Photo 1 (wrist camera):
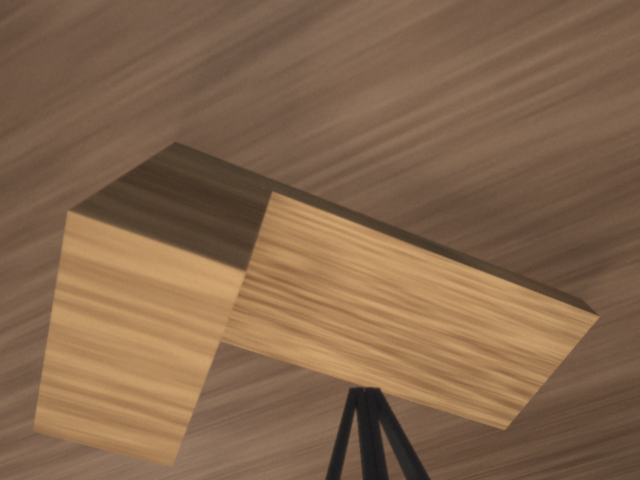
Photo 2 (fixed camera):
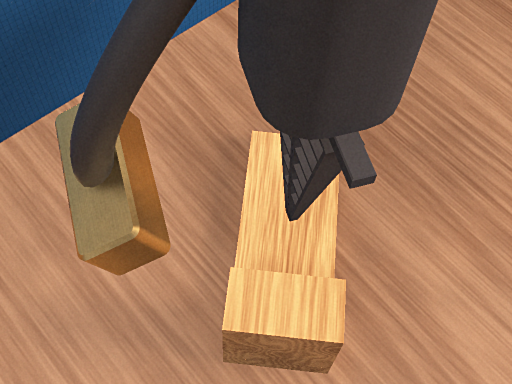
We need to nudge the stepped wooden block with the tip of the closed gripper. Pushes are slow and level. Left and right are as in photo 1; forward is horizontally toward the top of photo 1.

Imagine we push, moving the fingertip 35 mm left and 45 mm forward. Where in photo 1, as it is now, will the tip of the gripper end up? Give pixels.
[180, 207]

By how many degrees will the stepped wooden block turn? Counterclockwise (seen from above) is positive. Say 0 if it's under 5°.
14

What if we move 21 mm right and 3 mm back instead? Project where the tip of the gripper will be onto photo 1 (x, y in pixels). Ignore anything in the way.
[452, 402]

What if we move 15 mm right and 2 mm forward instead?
[432, 386]

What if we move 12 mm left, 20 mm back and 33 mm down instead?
[315, 363]
